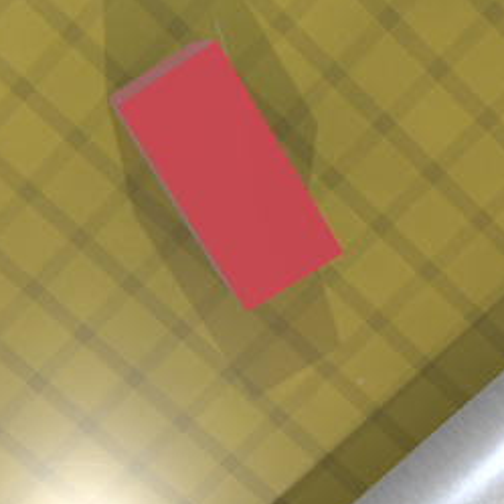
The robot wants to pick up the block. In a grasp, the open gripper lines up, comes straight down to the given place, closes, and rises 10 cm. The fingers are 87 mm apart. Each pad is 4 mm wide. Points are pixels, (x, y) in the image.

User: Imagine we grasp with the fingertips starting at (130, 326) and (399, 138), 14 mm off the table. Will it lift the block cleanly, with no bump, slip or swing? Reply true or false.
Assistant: true
